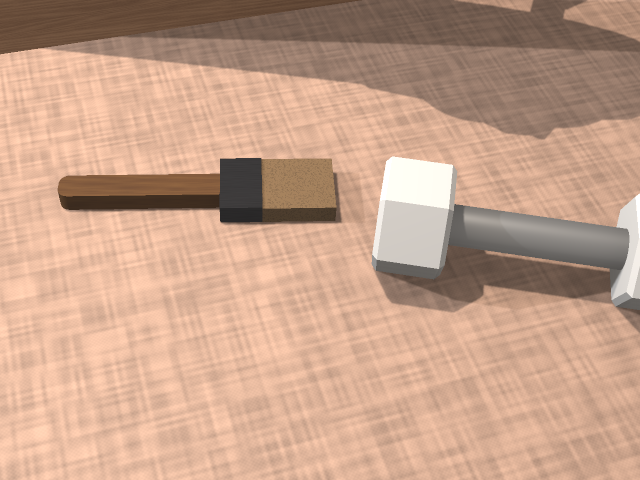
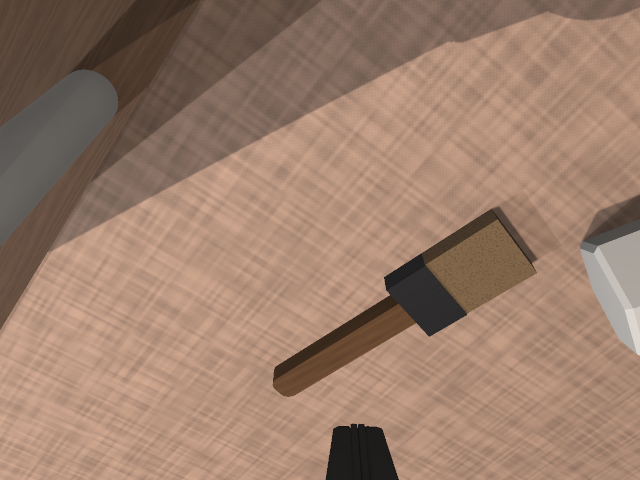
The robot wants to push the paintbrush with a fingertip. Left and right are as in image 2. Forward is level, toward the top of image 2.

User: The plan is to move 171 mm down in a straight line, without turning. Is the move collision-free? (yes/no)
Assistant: yes
